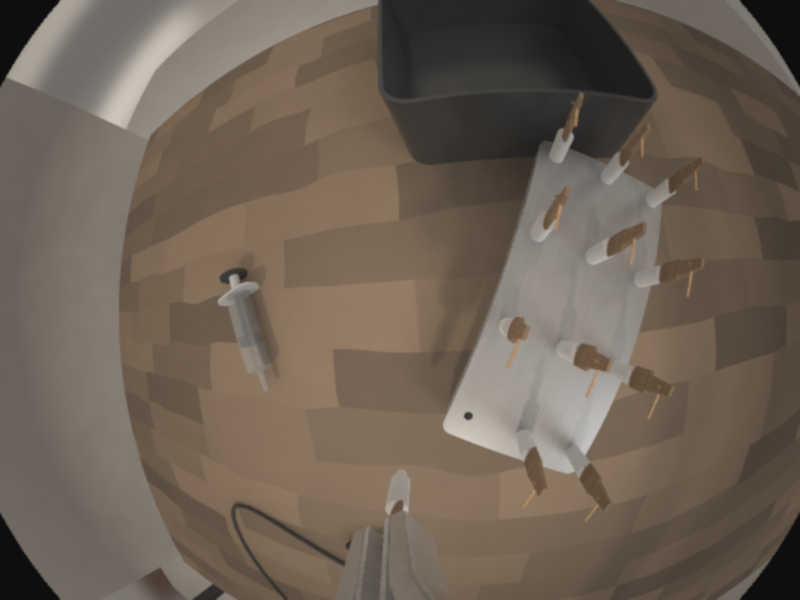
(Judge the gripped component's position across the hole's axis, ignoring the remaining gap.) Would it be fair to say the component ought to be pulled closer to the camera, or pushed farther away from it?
pulled
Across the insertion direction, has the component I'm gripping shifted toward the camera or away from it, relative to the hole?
It has shifted away from the camera.
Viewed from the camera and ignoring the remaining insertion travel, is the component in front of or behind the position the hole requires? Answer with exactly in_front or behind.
behind
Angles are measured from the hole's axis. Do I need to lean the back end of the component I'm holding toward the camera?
No.
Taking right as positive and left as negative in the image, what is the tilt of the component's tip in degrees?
-10.4°
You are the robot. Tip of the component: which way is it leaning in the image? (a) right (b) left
b
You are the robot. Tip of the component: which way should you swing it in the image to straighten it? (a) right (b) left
a
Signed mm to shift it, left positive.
-19.7 mm
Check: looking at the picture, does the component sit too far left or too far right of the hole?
Too far left
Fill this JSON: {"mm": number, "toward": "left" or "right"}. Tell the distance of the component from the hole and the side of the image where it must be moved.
{"mm": 19.7, "toward": "right"}
